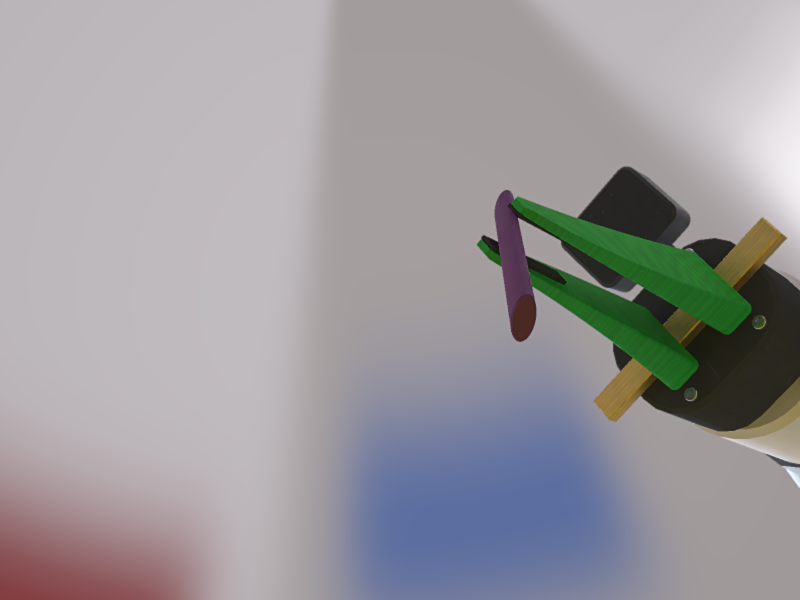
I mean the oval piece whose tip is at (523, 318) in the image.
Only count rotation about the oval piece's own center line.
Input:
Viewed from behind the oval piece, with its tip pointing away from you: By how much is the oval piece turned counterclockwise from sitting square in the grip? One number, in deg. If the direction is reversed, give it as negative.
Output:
-31
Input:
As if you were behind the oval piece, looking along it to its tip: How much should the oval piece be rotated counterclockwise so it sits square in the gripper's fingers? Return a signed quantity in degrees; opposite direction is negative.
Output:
31
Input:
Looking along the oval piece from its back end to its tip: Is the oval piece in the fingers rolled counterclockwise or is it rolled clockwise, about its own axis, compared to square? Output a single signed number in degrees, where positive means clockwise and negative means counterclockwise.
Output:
31
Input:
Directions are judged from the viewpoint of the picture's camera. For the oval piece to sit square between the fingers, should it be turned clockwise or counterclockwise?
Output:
Clockwise
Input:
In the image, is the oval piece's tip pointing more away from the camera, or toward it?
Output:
Toward
